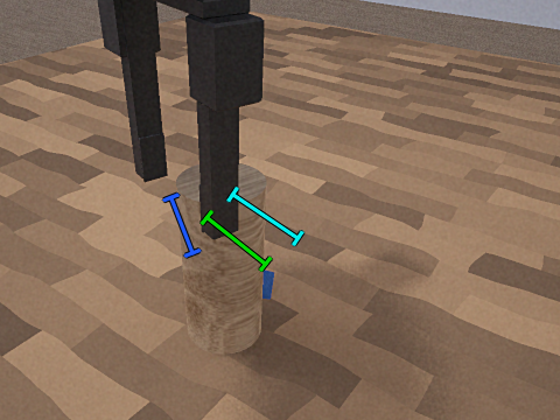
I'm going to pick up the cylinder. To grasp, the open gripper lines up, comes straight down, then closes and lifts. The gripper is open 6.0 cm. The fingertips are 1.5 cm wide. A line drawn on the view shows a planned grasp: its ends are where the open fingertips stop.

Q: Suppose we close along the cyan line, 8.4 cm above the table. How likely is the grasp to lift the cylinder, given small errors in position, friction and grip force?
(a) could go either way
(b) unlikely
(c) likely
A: b
